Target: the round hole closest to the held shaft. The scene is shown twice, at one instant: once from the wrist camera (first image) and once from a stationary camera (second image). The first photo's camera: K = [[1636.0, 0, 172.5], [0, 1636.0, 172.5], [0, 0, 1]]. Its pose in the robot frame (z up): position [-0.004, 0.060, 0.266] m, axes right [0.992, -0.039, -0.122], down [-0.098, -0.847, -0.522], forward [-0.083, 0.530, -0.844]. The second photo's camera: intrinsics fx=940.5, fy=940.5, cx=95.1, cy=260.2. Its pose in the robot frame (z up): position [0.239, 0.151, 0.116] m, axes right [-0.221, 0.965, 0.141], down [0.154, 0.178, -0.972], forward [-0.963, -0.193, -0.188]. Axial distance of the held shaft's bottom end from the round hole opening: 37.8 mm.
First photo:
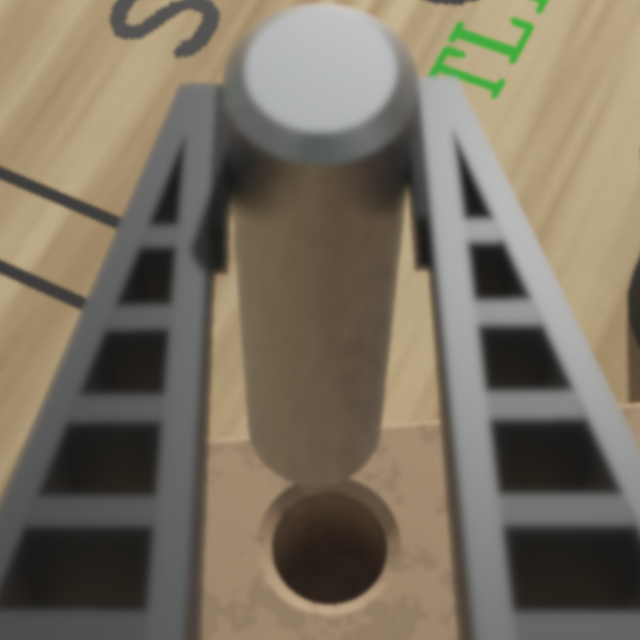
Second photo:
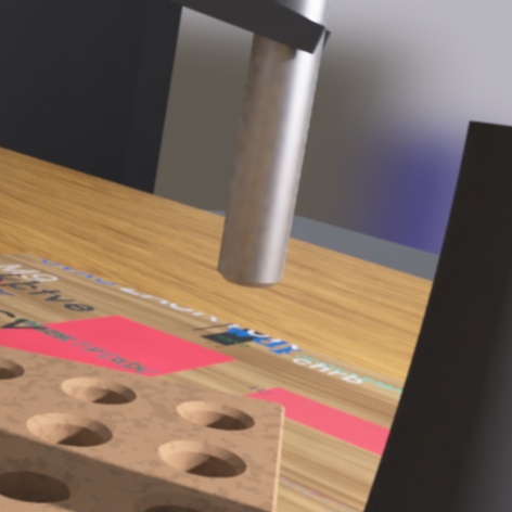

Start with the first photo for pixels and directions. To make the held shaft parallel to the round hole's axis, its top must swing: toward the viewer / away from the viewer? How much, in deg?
0.7° away
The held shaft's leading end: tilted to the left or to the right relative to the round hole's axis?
Left
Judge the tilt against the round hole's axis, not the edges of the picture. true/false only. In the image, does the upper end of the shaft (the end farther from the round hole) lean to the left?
false
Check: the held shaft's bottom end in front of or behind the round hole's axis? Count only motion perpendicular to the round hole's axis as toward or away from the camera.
Behind
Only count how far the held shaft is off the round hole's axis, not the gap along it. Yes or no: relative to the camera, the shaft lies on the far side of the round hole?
Yes
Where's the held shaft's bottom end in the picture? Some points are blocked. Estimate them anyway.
[314, 428]
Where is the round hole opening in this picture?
[328, 543]
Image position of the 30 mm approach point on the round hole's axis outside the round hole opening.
[318, 467]
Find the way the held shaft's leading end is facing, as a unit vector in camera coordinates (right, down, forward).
[0.07, 0.52, 0.85]
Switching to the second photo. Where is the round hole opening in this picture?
[215, 415]
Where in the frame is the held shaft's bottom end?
[248, 281]
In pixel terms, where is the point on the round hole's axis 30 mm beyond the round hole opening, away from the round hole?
[234, 308]
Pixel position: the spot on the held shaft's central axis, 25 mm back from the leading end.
[263, 187]
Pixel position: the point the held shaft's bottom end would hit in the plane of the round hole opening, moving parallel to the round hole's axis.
[224, 417]
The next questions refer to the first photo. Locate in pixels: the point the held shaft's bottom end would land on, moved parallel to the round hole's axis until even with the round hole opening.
[326, 528]
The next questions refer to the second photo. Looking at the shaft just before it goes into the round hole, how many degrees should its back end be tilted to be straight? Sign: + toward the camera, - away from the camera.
-3.1°
